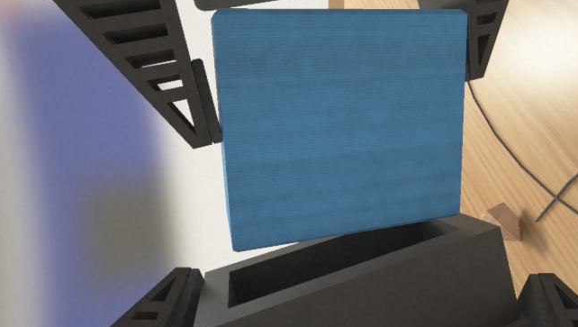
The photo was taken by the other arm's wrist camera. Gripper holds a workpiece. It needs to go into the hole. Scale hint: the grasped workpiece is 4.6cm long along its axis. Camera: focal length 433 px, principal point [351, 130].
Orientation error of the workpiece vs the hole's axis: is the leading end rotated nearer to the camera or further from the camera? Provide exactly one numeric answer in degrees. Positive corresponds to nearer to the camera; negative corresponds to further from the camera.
-10.2
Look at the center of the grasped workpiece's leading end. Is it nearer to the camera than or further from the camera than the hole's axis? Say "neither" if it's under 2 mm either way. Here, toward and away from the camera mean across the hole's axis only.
neither
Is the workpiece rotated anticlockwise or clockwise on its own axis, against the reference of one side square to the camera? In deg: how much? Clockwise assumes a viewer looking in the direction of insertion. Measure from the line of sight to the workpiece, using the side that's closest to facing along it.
17.0 degrees anticlockwise
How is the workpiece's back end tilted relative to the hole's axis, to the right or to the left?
right
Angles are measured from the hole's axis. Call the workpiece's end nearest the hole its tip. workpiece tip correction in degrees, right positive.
11.5
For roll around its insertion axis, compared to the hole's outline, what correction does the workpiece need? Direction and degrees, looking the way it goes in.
Clockwise 2.2°
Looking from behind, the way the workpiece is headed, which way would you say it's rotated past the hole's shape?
Counterclockwise.
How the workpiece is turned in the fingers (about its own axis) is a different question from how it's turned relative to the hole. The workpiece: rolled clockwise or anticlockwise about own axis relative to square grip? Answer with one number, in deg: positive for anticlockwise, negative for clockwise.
-1.0
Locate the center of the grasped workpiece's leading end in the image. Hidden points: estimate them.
[340, 215]
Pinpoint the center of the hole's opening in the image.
[339, 251]
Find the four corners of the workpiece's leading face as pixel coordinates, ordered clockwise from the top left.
[231, 214], [414, 188], [453, 216], [237, 252]
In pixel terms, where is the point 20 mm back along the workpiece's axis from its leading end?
[338, 131]
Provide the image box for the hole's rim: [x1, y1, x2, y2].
[227, 211, 460, 308]
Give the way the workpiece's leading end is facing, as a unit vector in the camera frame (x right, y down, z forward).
[0.02, 0.98, 0.21]
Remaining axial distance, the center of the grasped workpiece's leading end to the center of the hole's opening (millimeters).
8 mm
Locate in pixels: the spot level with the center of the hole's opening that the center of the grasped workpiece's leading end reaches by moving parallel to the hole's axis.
[349, 250]
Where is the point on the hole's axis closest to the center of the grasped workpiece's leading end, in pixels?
[330, 217]
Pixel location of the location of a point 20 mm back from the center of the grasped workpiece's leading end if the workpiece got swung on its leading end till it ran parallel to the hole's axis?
[319, 131]
